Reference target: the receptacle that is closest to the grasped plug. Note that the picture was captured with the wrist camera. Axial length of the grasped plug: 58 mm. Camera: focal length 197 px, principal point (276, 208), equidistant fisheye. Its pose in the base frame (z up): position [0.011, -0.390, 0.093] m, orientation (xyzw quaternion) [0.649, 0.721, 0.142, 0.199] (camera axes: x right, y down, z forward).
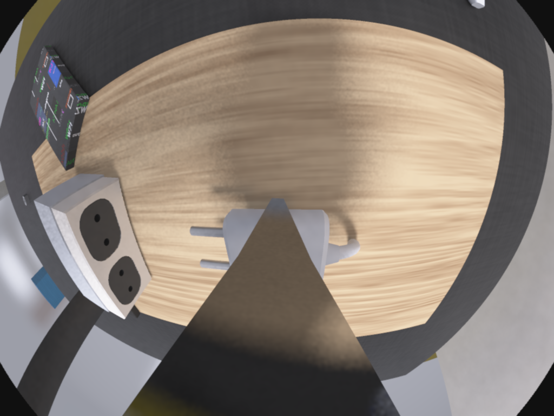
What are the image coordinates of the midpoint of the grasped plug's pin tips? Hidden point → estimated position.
(196, 247)
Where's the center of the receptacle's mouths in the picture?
(101, 230)
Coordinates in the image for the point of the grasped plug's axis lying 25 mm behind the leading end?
(247, 251)
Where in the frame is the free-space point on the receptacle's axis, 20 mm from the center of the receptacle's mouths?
(119, 236)
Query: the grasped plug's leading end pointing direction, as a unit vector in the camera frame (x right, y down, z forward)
[-0.99, -0.01, 0.10]
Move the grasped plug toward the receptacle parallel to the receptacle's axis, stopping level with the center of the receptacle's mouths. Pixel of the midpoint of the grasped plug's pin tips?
(98, 222)
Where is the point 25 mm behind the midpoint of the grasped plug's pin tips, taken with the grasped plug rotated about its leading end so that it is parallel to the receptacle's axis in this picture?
(247, 257)
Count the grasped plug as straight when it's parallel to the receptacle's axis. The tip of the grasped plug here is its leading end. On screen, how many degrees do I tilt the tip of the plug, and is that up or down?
5°, up
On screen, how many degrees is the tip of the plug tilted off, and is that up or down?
5°, down
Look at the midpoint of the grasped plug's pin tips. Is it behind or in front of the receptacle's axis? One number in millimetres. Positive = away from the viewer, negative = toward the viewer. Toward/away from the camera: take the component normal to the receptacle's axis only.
-4
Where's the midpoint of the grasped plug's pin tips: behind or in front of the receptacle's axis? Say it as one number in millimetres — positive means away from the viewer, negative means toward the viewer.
-4
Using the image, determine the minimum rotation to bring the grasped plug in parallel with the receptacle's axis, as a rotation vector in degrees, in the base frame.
[0, 0, -7]
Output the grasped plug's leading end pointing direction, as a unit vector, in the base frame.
[0.12, -0.99, 0.01]
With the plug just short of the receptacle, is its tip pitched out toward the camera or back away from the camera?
Back away from the camera
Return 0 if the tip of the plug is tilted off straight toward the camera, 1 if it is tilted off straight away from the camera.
1
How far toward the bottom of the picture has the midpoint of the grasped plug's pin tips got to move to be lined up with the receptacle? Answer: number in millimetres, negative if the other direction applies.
4
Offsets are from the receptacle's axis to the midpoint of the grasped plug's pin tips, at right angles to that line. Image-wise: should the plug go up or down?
Down
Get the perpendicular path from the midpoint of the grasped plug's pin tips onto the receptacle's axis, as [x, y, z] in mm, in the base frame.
[6.2, 0.0, -0.1]
